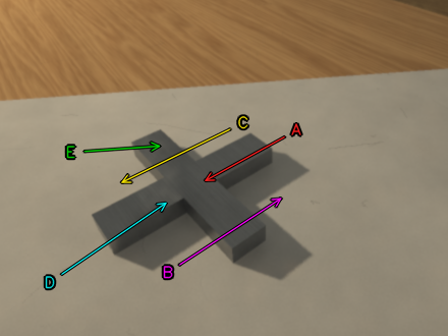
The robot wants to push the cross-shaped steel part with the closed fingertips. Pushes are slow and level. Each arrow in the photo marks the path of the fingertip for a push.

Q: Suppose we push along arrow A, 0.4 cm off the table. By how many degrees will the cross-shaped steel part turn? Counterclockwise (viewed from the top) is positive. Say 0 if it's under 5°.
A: 0
